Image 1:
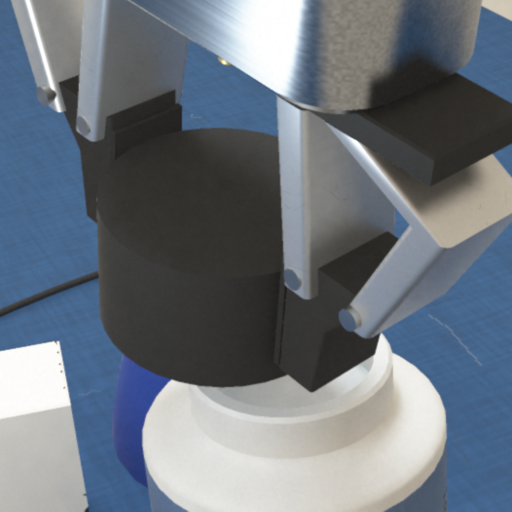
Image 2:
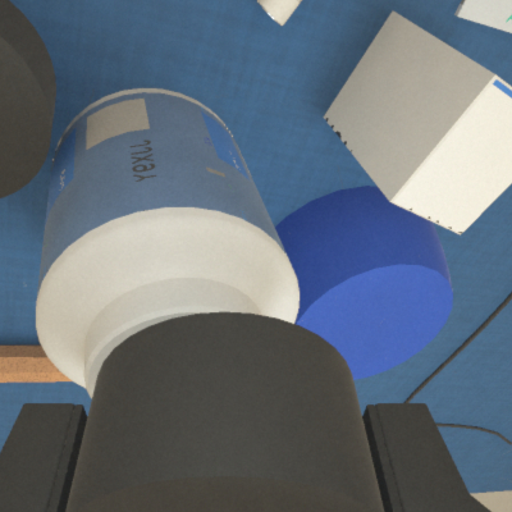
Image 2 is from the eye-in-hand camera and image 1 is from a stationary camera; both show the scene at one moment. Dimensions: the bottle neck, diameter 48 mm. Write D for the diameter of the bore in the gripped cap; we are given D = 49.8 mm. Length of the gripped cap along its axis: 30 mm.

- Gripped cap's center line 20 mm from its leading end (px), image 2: [225, 492]

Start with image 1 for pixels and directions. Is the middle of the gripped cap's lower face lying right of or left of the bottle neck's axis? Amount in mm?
Left, 14.7 mm

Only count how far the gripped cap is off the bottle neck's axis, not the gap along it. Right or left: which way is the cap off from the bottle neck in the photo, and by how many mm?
Left, 14.7 mm
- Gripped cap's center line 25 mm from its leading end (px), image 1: [223, 215]
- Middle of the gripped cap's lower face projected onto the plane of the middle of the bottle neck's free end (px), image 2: [210, 339]

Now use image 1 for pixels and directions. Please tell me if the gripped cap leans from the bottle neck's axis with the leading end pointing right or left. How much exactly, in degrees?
Left, 6.6°
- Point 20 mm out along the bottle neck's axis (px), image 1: [283, 283]
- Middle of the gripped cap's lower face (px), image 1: [219, 305]
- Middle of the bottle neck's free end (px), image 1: [289, 357]
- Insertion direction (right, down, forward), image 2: [-0.19, -0.71, 0.68]
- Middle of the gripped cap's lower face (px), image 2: [225, 399]

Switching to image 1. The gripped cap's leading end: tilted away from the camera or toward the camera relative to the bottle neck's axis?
Away

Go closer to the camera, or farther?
Farther.

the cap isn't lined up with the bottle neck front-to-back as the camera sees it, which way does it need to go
back, away from the camera
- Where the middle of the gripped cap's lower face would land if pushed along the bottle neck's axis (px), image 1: [226, 368]
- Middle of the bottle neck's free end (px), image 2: [182, 376]
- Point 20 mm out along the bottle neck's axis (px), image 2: [194, 447]

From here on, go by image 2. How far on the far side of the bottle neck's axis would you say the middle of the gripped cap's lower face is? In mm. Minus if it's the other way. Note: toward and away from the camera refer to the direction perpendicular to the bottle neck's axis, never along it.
-12.2

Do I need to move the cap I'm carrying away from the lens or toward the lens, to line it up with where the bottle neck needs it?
I need to move it away from the lens.

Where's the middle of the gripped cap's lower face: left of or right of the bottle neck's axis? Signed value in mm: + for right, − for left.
8.5

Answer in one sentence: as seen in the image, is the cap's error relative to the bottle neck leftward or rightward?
Its error is rightward.
